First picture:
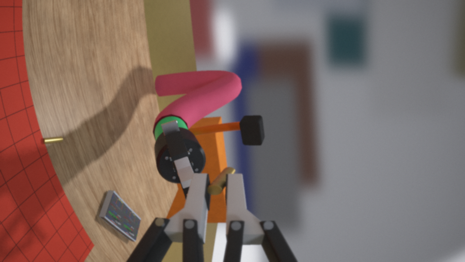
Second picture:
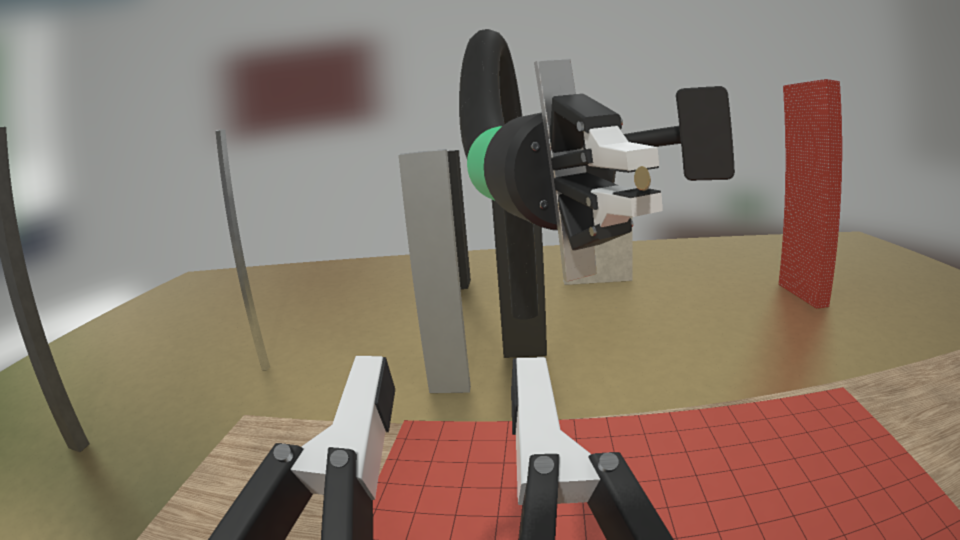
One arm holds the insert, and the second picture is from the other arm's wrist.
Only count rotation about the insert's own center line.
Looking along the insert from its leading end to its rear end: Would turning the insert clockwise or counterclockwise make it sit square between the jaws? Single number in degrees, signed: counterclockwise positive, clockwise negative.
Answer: 8
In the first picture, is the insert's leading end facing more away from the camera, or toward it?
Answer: Away
